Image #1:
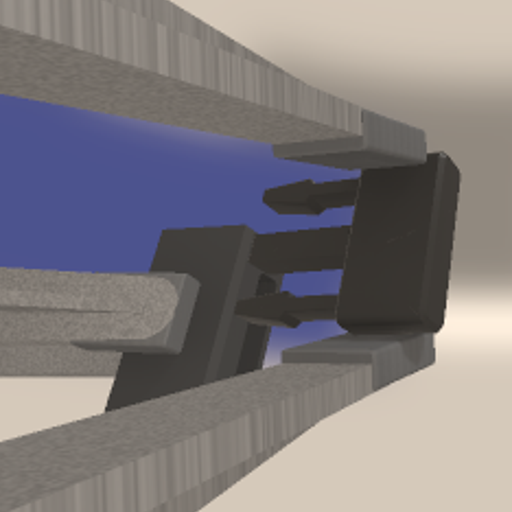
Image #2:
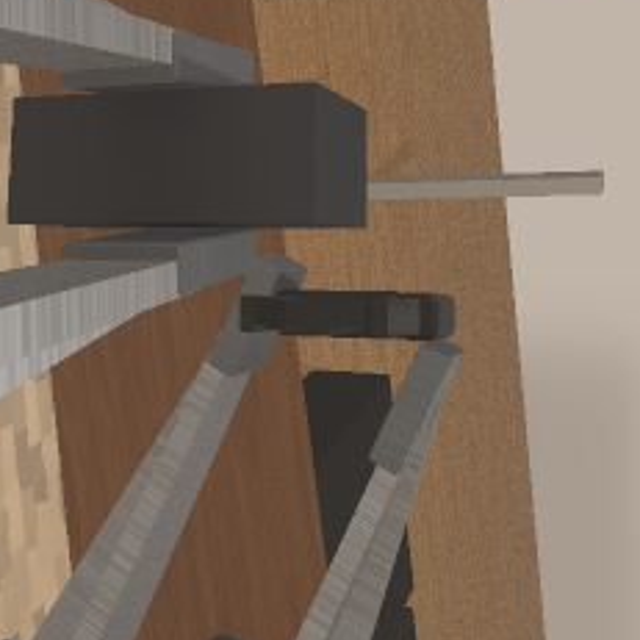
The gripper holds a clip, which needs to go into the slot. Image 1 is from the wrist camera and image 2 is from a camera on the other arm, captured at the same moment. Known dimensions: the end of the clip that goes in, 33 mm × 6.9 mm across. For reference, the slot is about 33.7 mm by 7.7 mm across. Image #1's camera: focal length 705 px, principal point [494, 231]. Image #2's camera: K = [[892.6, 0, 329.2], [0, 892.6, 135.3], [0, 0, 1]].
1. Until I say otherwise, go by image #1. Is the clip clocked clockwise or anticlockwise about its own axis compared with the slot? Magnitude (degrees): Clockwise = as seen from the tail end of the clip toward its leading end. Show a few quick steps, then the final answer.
Across its leading end, its midline runs from [244, 319] to [274, 195]
Matched to the slot, that would run from [244, 319] to [274, 195]
So it's rolled about 0°
So: 0°

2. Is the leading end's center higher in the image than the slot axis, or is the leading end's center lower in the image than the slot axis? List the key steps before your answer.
Leading end at [260, 255], slot at [254, 338]
Gap along the axis ≈ 17.6 mm
Pushed straight in, it lands at [193, 257]
Its miss has a component of 81.7 px toward the top of the picture
Scale that way ≈ 4.18 px/mm
Offset = 81.7 / 4.18 = 19.5 mm
So: Higher

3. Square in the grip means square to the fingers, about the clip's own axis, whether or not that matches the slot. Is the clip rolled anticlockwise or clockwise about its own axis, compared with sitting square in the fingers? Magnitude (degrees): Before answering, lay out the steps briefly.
Across its leading end, its midline runs from [244, 319] to [274, 195]
Square in the fingers, that would run from [264, 322] to [255, 187]
So it's rolled about 25° clockwise
So: 25° clockwise

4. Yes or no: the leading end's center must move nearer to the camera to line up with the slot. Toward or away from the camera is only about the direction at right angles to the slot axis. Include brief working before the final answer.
Image #1: leading end at [260, 255], slot at [254, 338]
Image #2: leading end at [311, 315], slot at [225, 160]
Let g be the gap along the axis, d the offset away from image #1's camera, and s the offset downward in image #1
s ≈ -19.5 mm
In image #1 it looks 0.3 mm out along the axis: 0.8 g + 0.59 d + 0.04 s = 0.3
In image #2 it looks 24.4 mm across the axis (down is positive): -0.99 d - 0.13 s = 24.4
Solving: g = 17.6 mm, d = -22.1 mm
So: No

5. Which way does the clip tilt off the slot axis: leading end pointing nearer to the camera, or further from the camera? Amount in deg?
3° further

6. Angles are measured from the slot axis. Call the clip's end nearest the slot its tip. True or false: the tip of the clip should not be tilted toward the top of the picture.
False

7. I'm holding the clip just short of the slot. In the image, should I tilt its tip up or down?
Up
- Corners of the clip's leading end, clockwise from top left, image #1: [264, 188], [283, 202], [254, 324], [233, 314]
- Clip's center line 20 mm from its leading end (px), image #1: [338, 248]
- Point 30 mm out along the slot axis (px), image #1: [359, 338]
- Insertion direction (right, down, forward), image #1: [-0.95, 0.05, 0.30]
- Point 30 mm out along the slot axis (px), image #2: [286, 174]
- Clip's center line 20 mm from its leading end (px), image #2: [345, 314]
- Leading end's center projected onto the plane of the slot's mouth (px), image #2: [277, 321]
